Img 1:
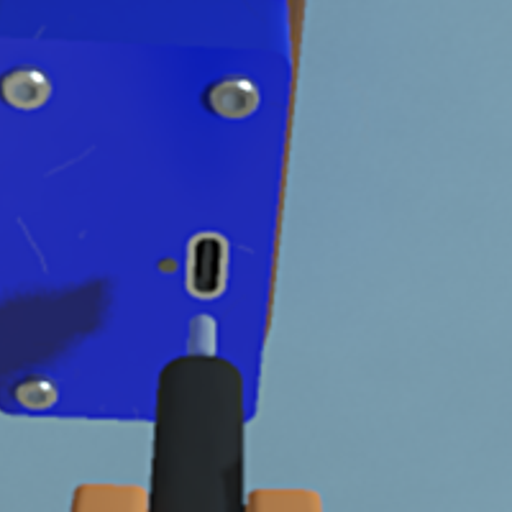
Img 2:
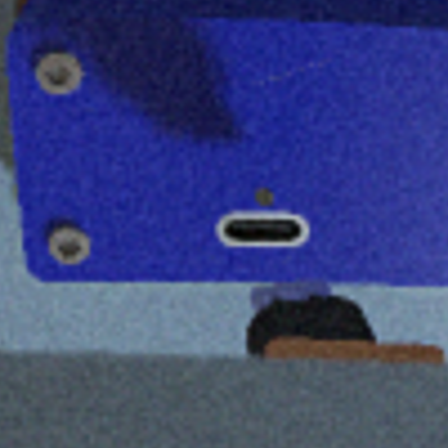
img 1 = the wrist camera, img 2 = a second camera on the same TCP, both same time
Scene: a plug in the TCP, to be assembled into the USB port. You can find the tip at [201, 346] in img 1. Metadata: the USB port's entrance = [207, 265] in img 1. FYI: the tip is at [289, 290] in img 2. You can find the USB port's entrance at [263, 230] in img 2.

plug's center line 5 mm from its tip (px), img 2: [300, 319]
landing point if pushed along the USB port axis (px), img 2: [283, 226]
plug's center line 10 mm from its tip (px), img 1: [199, 423]
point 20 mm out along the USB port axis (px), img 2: [269, 338]

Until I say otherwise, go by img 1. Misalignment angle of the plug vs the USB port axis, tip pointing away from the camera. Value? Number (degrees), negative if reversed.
9

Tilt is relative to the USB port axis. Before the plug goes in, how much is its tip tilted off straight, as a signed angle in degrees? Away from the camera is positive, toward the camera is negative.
+9°

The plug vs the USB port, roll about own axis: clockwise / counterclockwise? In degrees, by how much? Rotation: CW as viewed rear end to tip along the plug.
2° counterclockwise
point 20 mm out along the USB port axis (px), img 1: [204, 426]
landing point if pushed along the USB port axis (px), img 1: [203, 250]

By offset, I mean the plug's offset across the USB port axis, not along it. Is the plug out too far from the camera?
No

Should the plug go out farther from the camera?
Yes
